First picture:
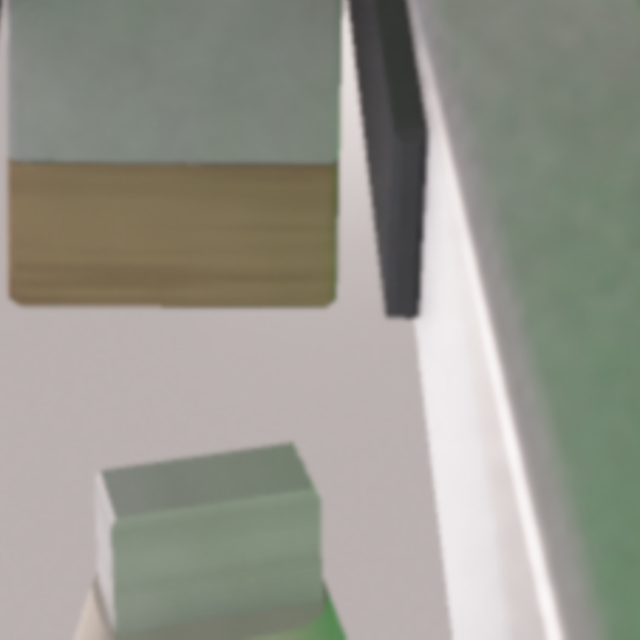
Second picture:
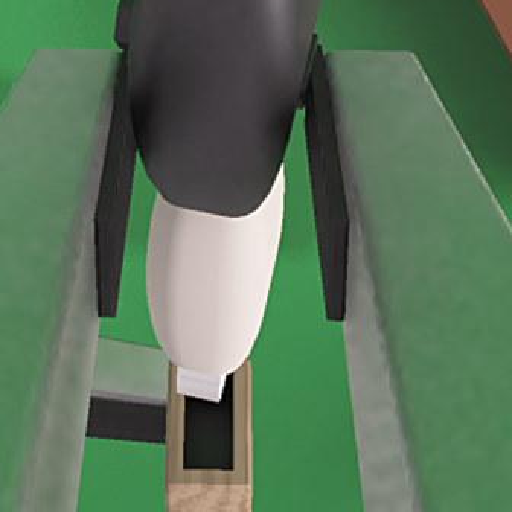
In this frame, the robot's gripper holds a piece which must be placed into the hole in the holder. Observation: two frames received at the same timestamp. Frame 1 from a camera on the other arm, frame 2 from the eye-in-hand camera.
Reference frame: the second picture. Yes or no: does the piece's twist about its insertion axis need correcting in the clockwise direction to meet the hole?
No
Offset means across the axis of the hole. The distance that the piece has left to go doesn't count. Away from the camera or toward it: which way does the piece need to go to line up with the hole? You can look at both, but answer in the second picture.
toward
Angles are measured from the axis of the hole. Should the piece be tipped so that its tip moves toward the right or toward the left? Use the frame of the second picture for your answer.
Its tip should move toward the right.
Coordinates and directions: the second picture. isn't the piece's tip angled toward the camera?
yes
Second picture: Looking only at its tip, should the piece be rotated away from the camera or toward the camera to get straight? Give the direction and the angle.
Away from the camera, 2.4°
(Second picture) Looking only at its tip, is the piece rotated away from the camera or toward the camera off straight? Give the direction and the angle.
Toward the camera, 2.4°
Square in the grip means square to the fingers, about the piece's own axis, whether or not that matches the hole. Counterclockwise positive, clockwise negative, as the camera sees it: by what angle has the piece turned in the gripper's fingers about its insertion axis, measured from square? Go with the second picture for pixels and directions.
-11.9°
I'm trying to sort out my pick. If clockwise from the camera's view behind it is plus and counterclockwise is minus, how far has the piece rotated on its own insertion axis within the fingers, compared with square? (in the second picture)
11.9°
